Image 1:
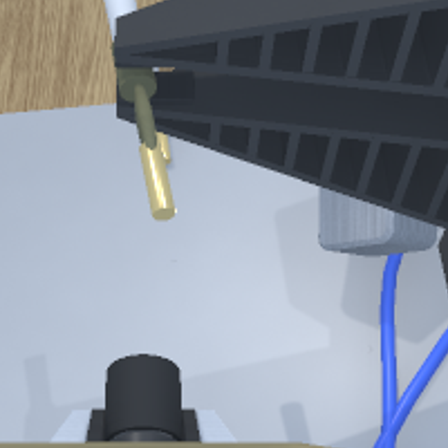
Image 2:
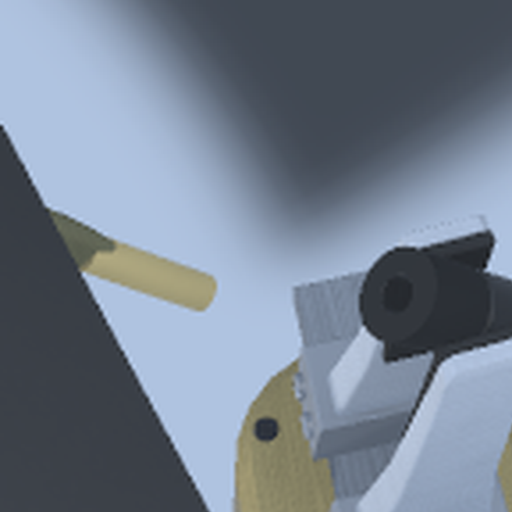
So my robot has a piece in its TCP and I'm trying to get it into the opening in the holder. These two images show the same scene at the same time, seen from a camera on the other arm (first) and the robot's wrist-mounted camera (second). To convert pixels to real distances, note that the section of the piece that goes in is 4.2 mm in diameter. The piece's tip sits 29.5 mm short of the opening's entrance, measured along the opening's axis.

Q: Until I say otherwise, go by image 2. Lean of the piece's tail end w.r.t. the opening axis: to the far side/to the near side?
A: Far side
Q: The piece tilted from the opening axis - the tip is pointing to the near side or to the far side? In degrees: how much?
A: 11° to the near side
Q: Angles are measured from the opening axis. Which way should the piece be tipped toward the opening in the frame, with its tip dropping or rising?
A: rising
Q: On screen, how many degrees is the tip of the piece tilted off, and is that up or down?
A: 3°, down
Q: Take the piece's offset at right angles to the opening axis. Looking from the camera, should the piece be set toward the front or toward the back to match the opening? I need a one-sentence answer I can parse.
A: It should be set toward the front.
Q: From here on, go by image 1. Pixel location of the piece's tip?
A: [163, 214]
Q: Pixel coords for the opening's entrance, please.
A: [143, 373]
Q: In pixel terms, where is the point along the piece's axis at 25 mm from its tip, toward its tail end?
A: [141, 103]
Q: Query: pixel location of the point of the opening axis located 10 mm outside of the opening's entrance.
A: [143, 322]
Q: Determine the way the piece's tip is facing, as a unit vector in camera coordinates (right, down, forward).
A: [0.16, 0.90, -0.42]
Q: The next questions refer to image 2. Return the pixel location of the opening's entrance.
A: [397, 294]
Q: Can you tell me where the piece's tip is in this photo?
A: [205, 293]
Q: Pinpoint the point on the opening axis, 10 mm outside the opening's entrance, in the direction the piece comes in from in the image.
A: [346, 279]
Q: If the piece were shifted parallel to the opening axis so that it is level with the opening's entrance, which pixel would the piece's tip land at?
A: [375, 337]
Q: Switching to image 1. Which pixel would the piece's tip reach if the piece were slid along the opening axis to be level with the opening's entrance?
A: [166, 358]
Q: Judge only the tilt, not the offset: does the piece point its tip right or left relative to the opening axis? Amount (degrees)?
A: 9° right
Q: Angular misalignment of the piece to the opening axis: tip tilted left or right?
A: Right
